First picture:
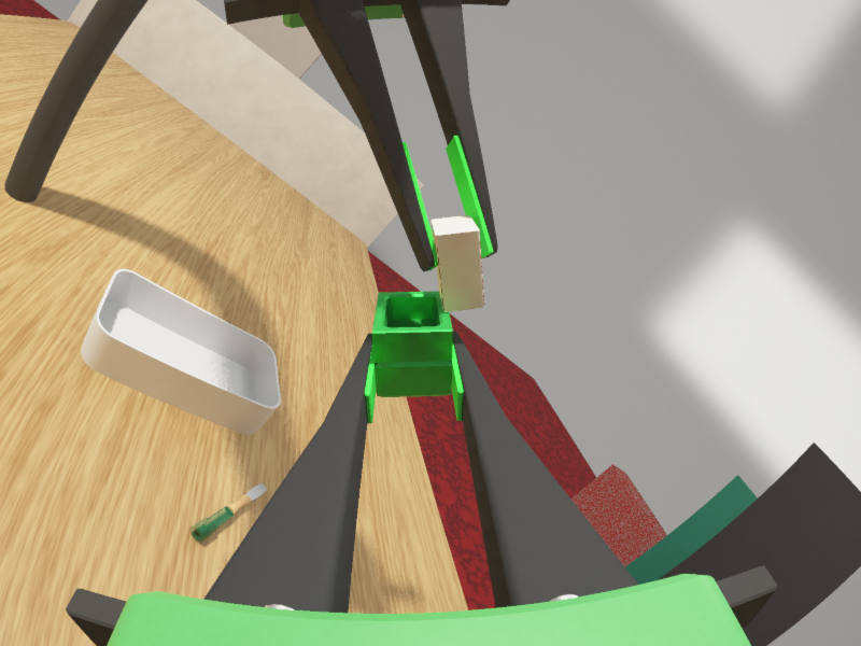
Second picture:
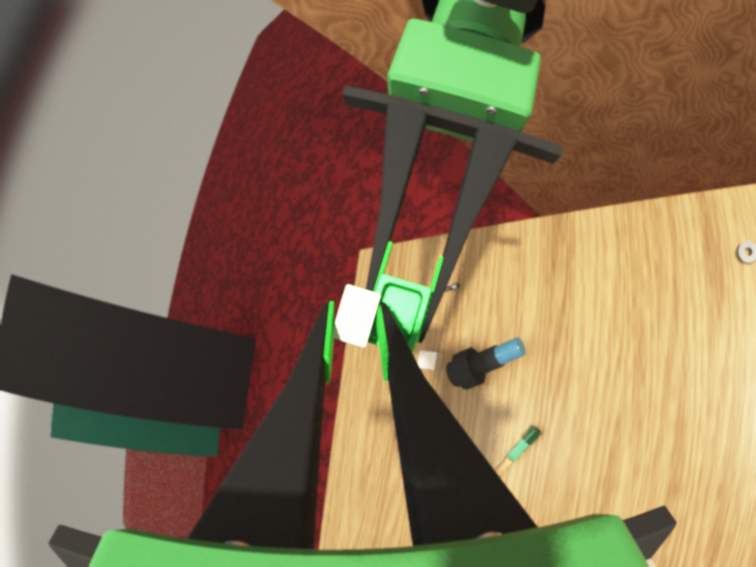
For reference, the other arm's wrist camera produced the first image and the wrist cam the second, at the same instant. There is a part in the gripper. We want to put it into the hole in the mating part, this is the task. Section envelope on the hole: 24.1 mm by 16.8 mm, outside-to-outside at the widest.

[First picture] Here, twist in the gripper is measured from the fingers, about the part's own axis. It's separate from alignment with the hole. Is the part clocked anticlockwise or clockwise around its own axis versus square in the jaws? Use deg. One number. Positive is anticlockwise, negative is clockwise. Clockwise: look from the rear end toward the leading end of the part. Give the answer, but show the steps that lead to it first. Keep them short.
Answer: Across its leading end, its midline runs from x=441, y=300 to x=480, y=295
Square in the fingers, that would run from x=442, y=302 to x=478, y=293
So it's rolled about 18° clockwise
=> -18

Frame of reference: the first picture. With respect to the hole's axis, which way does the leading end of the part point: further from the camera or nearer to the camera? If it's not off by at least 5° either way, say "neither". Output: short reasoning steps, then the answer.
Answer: Leading end at x=460, y=297
20 mm back along its center line: x=455, y=239
If it were straight, that would be at x=461, y=239
The difference has a component of 0.1 px nearer to the camera
At about 0.85 px/mm, that's 0.1 / 0.85 = 0.1 mm
Its rear end leans asin(0.1 / 20) = 0° that way
=> neither

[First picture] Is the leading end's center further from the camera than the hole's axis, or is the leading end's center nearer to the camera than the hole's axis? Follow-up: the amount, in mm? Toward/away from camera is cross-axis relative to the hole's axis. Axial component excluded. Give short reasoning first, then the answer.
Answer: Leading end at x=460, y=297, hole at x=411, y=309
Gap along the axis ≈ 0.8 mm
Pushed straight in, it lands at x=460, y=299
Its miss has a component of 9.4 px further from the camera
Scale that way ≈ 1.24 px/mm
Offset = 9.4 / 1.24 = 7.6 mm
=> Further, 7.6 mm

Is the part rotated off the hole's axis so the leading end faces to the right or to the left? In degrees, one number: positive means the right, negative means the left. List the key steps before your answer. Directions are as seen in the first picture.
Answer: Leading end at x=460, y=297
20 mm back along its center line: x=455, y=239
If it were straight, that would be at x=461, y=239
The difference has a component of 6.7 px to the left
At about 3.18 px/mm, that's 6.7 / 3.18 = 2.1 mm
Its rear end leans asin(2.1 / 20) = 6° that way, so its leading end points to the right
=> 6

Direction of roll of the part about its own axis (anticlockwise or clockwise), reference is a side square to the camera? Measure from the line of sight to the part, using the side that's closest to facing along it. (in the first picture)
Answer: Anticlockwise
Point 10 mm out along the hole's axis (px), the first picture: x=411, y=279
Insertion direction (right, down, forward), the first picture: [0.00, 0.91, 0.42]
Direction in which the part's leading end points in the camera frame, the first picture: [0.11, 0.90, 0.43]
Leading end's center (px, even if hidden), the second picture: x=355, y=317
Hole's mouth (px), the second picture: x=396, y=314
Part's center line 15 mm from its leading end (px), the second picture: x=355, y=316
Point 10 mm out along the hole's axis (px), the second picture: x=396, y=312
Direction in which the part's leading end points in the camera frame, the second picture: [-0.06, 0.13, 0.99]
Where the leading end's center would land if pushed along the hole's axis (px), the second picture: x=355, y=318

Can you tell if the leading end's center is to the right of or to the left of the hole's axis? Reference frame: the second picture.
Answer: Left

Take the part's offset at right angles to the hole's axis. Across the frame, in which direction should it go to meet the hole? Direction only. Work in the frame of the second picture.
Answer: right
